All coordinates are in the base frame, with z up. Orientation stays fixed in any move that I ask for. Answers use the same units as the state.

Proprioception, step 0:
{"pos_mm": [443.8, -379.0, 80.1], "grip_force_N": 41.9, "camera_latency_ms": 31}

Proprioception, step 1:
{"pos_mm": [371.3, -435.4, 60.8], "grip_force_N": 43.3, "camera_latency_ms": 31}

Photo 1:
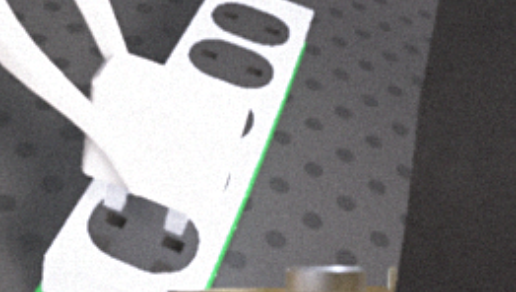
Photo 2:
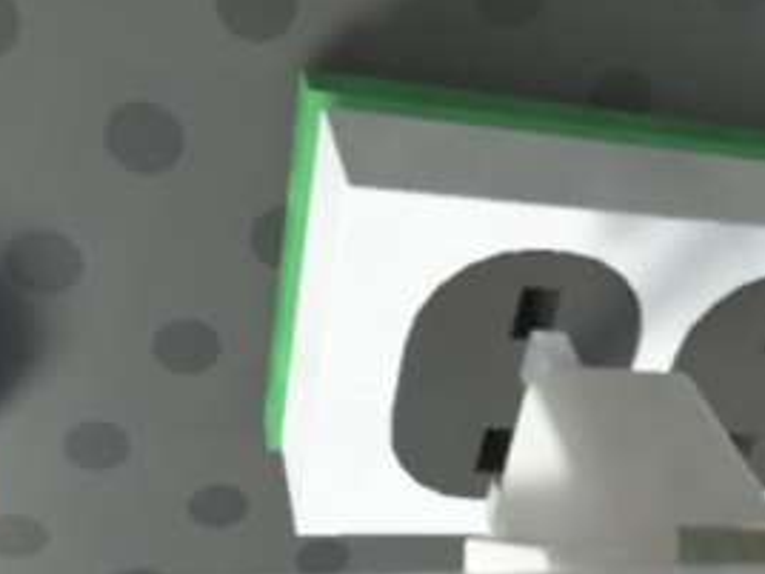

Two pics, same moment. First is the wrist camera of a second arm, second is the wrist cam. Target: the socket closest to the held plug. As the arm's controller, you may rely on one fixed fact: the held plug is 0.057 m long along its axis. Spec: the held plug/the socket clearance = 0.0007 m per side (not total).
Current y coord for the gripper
-435.4
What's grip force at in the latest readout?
43.3 N
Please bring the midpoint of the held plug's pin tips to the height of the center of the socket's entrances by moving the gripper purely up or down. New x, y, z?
[371.3, -435.4, 50.8]
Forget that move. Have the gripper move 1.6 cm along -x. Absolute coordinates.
[355.3, -435.4, 60.8]
